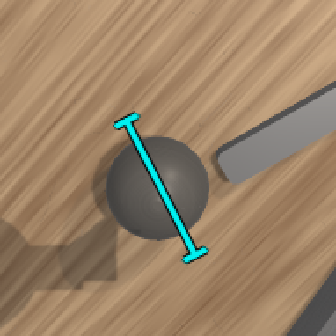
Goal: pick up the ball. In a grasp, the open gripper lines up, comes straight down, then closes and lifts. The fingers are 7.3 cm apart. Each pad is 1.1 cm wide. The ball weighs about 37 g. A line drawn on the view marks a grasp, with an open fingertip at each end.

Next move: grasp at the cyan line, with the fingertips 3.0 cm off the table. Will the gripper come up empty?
No
